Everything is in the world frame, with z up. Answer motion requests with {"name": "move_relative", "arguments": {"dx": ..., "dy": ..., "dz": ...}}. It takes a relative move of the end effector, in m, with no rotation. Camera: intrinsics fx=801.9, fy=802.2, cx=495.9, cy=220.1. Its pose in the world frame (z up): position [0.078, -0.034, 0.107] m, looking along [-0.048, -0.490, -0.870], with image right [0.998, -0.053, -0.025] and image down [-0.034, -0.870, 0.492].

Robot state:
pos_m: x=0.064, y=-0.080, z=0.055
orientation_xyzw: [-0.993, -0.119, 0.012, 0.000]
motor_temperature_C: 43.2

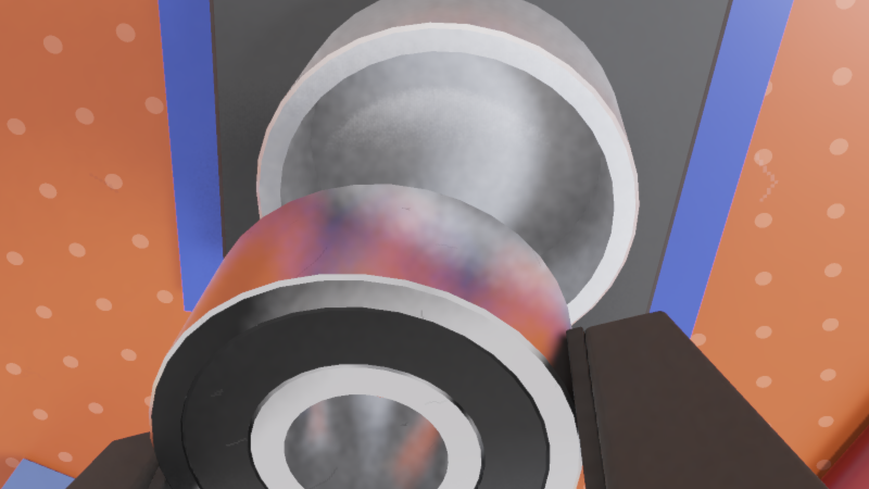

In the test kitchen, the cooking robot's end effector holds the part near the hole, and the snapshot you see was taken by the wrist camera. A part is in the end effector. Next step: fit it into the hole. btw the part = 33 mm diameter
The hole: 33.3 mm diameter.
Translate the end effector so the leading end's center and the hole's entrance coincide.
{"name": "move_relative", "arguments": {"dx": 0.005, "dy": 0.007, "dz": -0.012}}
